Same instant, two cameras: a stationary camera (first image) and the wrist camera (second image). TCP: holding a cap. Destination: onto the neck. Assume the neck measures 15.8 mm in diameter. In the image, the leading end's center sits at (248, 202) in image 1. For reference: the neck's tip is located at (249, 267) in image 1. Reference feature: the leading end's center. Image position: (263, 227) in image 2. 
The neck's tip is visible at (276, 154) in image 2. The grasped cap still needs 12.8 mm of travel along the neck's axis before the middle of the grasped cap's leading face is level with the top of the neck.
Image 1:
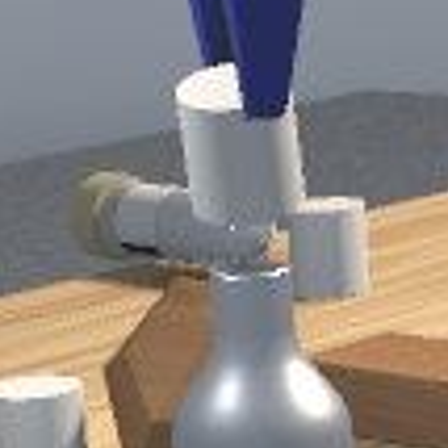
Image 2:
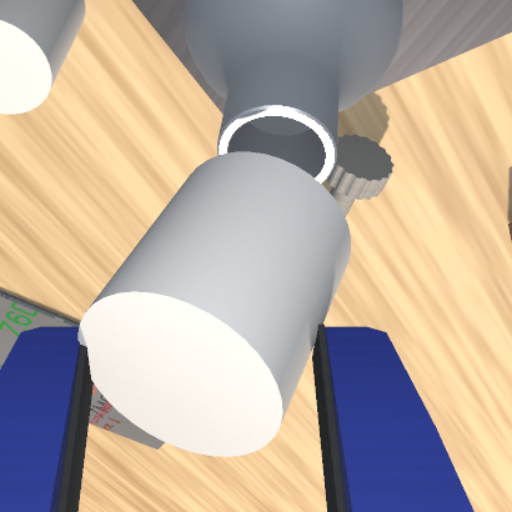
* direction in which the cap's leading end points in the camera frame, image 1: [0.18, 0.89, 0.41]
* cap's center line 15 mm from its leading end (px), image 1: (239, 132)
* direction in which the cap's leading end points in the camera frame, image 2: [0.39, -0.53, 0.75]
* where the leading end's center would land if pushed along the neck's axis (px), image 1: (253, 268)
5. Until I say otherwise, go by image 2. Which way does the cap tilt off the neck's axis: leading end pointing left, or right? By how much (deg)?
15° right
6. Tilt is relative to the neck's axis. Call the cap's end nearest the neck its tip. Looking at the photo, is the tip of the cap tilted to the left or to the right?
To the right.
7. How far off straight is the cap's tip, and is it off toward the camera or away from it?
6°, away from the camera
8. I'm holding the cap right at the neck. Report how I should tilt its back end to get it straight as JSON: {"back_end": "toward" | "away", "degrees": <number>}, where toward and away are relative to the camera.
{"back_end": "away", "degrees": 6}
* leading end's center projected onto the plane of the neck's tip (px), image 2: (272, 157)
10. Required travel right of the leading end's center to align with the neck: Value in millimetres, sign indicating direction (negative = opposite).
1
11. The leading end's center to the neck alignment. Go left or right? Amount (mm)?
1 mm right
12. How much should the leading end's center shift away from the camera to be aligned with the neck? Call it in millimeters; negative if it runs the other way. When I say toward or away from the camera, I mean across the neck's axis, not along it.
-1
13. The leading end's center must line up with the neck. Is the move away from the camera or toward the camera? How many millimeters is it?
1 mm toward
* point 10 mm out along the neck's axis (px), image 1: (246, 217)
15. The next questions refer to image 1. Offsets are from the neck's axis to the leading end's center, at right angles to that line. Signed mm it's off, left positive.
-1 mm
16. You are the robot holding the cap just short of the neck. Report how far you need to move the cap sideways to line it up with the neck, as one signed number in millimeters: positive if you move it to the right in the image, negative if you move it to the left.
-1 mm
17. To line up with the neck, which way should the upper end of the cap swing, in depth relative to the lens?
Away from the lens
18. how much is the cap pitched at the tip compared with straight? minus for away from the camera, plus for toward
-16°
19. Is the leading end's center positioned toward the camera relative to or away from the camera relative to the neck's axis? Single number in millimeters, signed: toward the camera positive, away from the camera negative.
0
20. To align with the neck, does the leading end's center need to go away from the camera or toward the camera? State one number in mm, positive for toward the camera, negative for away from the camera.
0
